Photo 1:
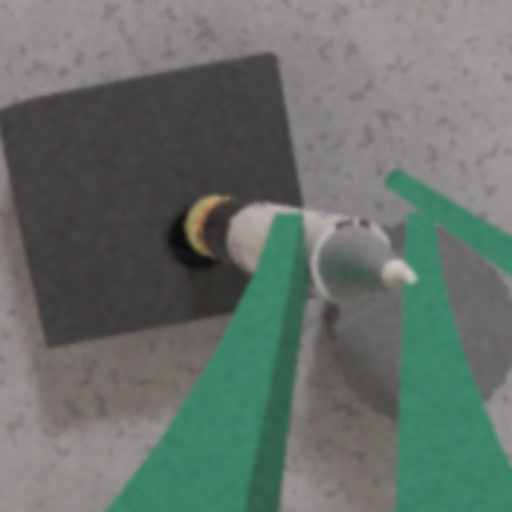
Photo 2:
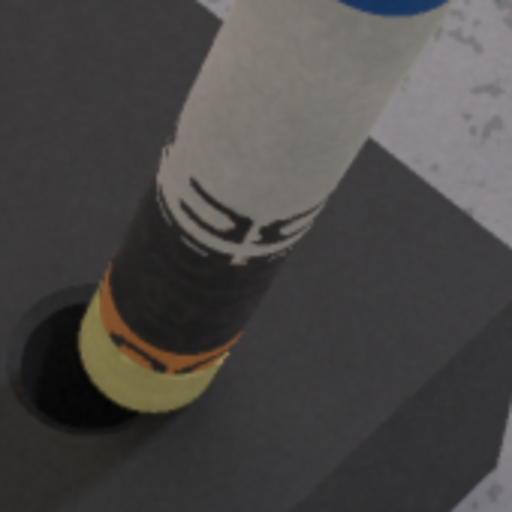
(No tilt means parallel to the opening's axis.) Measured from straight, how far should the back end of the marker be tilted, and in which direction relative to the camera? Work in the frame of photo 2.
9°, away from the camera
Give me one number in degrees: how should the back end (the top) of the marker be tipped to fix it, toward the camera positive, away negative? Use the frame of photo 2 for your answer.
-9°
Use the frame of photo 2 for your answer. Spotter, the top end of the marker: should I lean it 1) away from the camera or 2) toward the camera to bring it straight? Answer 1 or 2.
1
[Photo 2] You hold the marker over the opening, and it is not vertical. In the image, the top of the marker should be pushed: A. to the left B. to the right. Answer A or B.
A
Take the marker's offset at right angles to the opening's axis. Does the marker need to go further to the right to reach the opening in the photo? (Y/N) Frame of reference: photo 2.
N
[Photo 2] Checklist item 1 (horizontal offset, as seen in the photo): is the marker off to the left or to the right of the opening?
Right
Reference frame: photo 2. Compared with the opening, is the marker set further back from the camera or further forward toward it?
Further forward
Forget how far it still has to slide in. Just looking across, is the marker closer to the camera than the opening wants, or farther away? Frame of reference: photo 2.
closer
